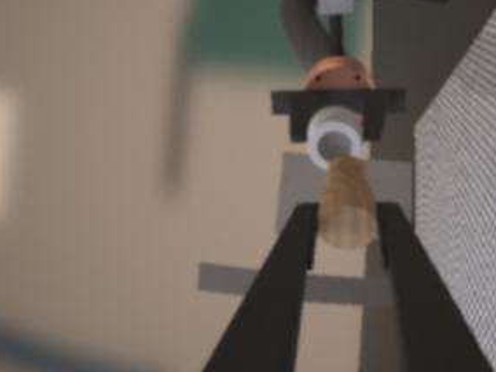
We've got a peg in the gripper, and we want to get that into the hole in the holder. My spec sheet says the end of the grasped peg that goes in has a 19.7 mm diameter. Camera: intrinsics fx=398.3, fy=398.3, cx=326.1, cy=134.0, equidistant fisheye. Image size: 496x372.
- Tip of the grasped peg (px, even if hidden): (346, 170)
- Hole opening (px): (334, 147)
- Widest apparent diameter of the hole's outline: 36 px
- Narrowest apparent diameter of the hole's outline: 32 px
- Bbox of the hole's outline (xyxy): [317, 130, 352, 163]
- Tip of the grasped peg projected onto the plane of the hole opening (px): (346, 146)
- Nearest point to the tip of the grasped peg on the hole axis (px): (333, 171)
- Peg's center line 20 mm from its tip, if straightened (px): (347, 190)

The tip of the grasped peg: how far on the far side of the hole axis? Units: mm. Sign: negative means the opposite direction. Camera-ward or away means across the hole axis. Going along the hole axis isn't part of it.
-0.8

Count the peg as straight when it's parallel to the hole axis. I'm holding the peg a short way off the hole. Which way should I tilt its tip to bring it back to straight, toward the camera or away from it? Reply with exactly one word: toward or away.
away

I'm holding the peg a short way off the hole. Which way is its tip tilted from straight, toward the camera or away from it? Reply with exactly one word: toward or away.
toward

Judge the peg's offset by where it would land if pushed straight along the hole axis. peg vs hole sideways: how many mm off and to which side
6.4 mm, right
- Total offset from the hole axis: 6.4 mm
